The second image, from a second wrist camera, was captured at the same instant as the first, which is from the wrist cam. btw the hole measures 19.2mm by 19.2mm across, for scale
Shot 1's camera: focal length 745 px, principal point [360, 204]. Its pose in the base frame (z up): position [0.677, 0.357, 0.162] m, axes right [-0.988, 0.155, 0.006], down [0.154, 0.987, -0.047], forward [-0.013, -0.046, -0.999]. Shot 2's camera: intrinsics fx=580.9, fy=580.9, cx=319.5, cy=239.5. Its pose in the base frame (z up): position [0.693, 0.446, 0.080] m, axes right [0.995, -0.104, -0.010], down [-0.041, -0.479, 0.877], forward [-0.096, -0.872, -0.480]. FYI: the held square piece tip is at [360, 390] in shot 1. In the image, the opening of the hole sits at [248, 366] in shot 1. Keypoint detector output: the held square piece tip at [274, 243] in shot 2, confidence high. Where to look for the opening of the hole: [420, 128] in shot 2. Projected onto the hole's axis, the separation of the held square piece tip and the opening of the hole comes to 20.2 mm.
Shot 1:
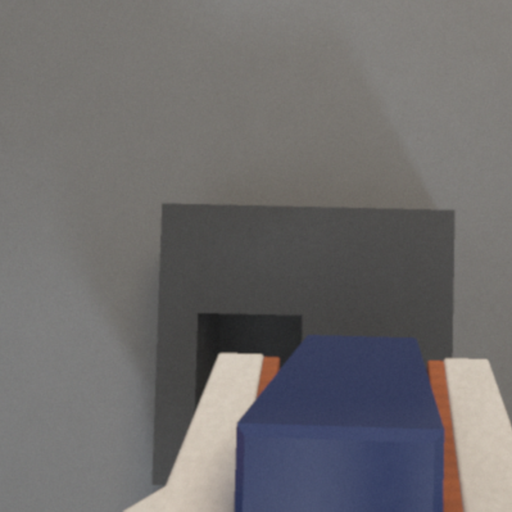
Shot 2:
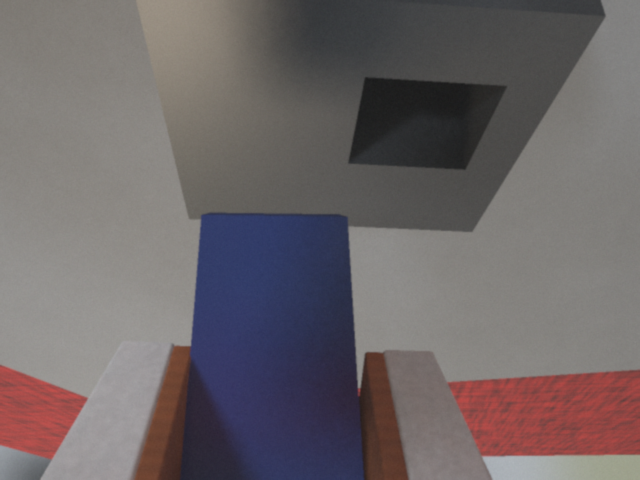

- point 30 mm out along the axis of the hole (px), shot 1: [218, 402]
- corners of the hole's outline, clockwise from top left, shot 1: [197, 312], [302, 315], [299, 421], [194, 418]
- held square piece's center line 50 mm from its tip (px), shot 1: [342, 503]
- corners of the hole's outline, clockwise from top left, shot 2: [364, 77], [507, 85], [465, 169], [347, 163]
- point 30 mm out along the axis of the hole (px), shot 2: [438, 320]
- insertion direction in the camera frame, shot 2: [0.01, -0.88, 0.48]
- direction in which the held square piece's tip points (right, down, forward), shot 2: [-0.03, -0.88, 0.48]
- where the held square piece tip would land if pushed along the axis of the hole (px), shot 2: [281, 121]
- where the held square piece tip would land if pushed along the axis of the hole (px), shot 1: [360, 367]
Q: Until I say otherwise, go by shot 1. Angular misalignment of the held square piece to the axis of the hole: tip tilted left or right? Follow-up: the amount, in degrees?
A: right, 2.3°
